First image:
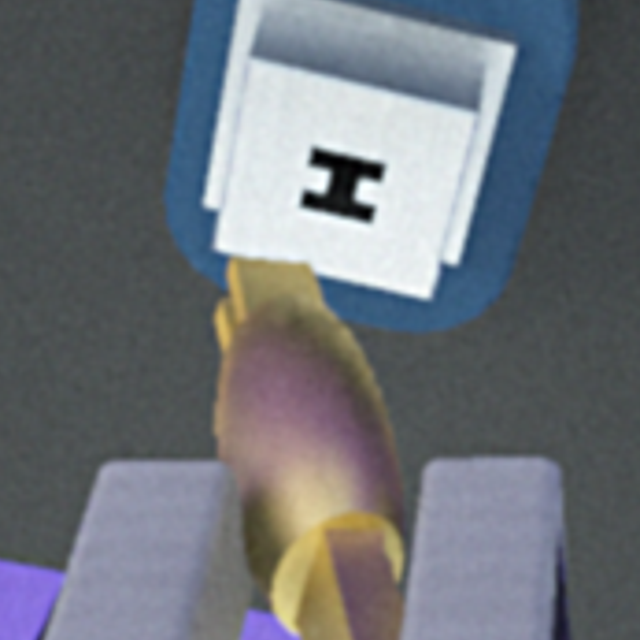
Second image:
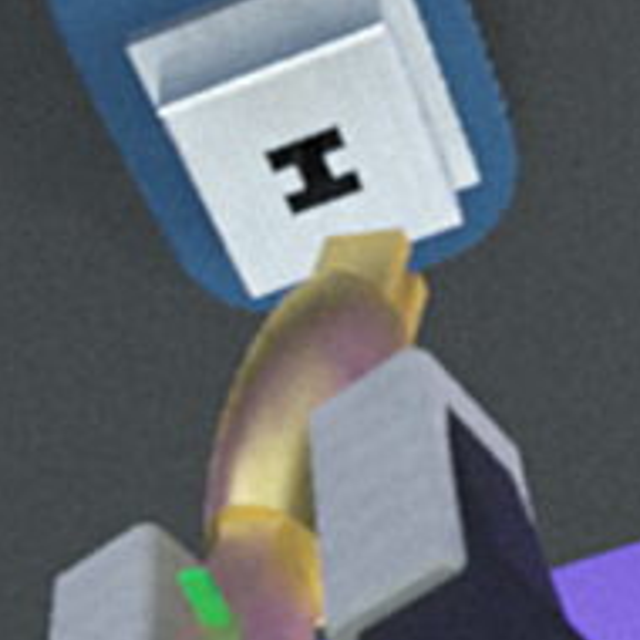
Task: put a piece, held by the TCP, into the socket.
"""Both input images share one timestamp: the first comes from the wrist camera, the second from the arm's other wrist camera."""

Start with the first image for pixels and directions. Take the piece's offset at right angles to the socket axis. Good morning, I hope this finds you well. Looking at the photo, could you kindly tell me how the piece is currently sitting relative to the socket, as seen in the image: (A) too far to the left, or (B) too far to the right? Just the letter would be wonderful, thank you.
A
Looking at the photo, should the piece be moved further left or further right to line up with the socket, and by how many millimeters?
Further right, 4.2 mm
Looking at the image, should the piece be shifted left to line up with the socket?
No
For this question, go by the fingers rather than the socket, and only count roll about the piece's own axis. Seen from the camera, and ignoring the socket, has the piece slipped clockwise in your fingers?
Yes
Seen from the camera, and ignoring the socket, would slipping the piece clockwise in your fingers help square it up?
No
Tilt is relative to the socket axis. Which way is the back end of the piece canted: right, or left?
It's canted right.
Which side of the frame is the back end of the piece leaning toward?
Right
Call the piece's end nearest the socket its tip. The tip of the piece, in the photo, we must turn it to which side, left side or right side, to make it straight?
right
